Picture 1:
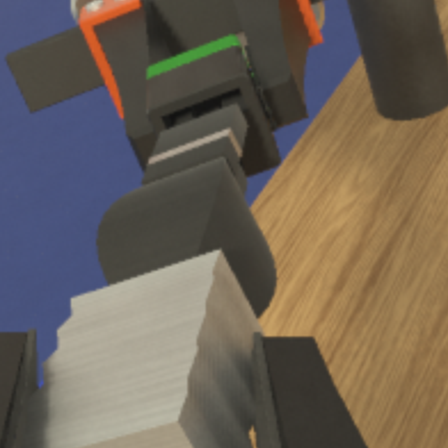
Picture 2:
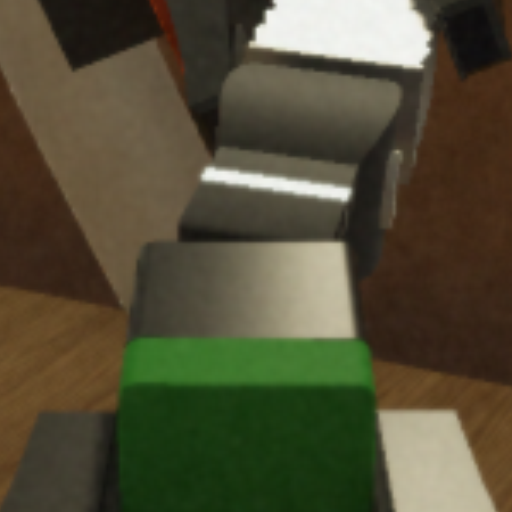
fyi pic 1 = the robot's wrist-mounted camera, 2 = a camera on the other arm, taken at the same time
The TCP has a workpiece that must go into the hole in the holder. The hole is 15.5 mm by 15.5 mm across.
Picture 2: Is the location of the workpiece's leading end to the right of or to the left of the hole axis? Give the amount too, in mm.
0.0 mm
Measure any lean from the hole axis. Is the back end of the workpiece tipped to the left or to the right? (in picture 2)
right
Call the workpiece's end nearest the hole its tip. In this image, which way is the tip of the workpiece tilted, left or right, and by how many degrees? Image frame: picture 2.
Left, 11 degrees
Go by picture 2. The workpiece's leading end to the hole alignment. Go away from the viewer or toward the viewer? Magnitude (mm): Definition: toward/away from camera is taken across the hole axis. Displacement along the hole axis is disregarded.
0.0 mm
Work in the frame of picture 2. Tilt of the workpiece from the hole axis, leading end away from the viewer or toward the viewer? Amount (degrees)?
0 degrees
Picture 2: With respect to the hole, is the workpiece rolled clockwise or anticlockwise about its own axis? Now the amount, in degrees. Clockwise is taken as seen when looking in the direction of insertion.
4 degrees anticlockwise
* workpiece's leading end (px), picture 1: (216, 151)
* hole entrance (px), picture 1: (214, 138)
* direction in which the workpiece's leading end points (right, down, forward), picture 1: [0.21, -0.45, 0.87]
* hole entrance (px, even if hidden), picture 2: (246, 336)
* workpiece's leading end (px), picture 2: (246, 303)
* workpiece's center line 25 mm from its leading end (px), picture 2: (289, 204)
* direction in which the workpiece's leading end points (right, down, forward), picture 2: [-0.21, 0.37, -0.90]
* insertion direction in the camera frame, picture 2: [-0.02, 0.38, -0.92]
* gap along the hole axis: 6.6 mm
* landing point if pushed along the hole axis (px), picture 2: (246, 336)
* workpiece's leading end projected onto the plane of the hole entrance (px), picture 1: (214, 138)
